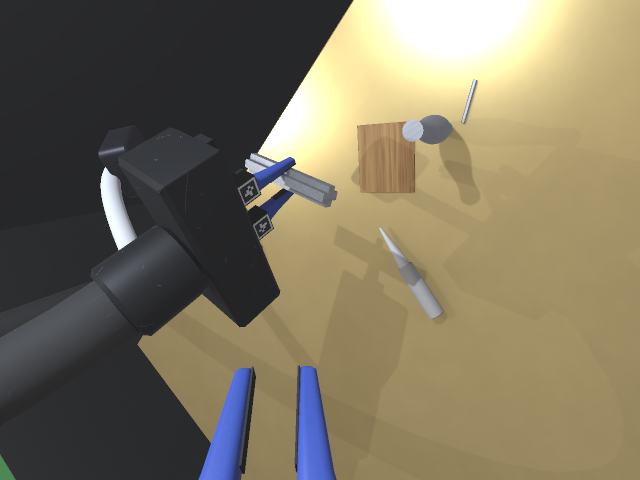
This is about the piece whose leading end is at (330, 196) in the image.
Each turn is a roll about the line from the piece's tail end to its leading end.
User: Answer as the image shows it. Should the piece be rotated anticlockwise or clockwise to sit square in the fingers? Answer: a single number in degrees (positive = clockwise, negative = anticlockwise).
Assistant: -31
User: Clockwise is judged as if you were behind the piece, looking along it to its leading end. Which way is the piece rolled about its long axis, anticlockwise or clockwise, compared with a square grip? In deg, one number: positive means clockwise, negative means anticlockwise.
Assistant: -31
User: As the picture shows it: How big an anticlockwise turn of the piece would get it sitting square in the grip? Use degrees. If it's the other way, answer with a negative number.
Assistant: 31
